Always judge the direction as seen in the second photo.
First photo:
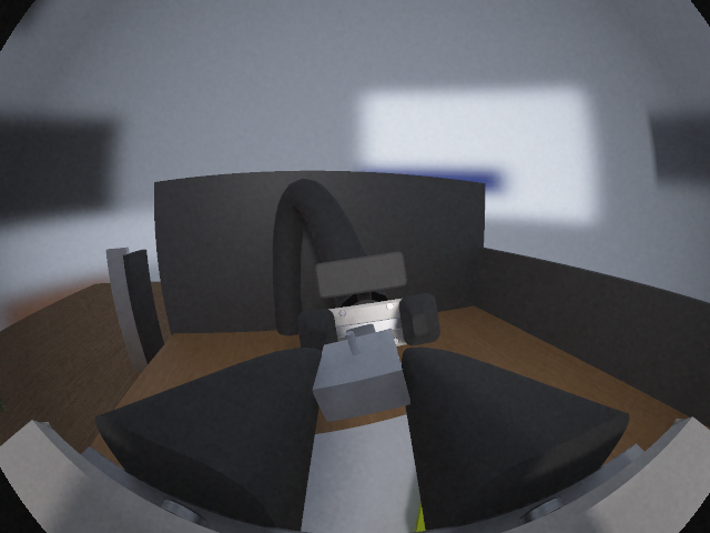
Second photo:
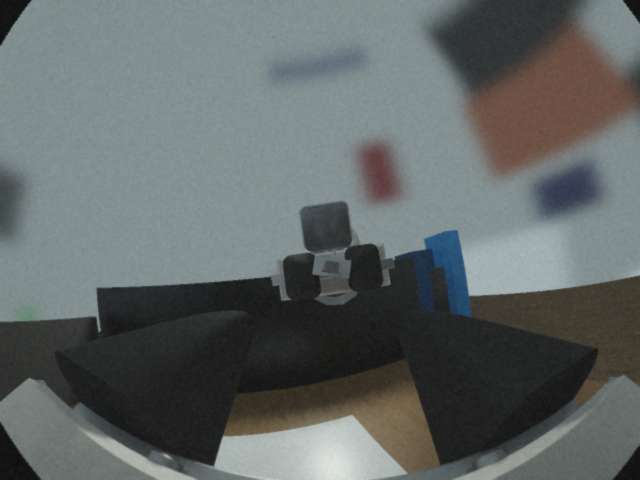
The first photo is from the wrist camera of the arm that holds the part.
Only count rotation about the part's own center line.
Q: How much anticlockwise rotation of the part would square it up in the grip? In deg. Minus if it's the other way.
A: 16
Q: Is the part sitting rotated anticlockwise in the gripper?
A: No
